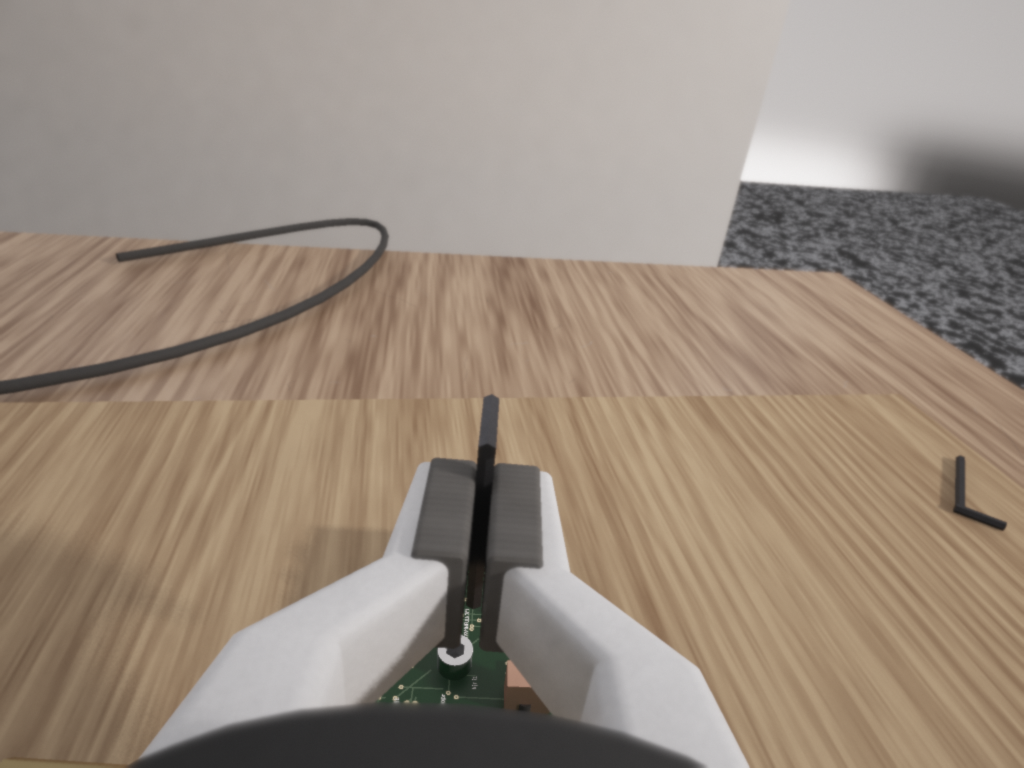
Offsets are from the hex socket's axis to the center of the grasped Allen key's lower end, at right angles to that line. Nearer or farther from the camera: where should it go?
farther

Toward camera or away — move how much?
1 mm away from the camera.

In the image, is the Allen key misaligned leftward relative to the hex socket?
No

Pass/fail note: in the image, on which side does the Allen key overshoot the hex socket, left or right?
Right
